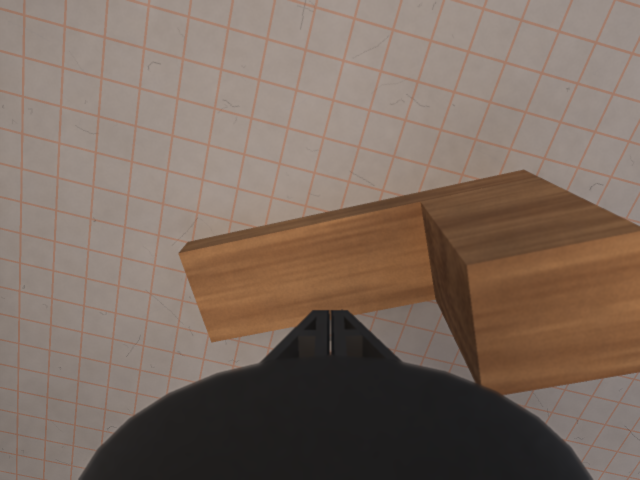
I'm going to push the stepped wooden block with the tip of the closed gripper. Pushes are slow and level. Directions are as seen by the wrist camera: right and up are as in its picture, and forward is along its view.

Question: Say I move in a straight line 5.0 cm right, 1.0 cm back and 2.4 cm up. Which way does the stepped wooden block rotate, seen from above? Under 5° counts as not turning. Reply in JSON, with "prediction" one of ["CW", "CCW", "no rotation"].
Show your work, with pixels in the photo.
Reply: The push goes from (330, 324) to (501, 249).
In the photo, it goes mostly right.
The center of mass is at (442, 267). Projected to the push's height, it's at (461, 299).
The push's line passes above the center of mass.
Pushing right, above the center of mass, turns it clockwise.
Answer: {"prediction": "CW"}

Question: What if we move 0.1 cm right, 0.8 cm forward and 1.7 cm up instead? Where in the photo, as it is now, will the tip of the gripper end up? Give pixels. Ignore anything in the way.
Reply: (333, 268)

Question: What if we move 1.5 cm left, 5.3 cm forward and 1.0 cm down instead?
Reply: (292, 323)

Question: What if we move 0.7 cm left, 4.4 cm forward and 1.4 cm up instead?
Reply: (310, 270)

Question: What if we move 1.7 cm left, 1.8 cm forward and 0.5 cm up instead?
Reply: (282, 300)
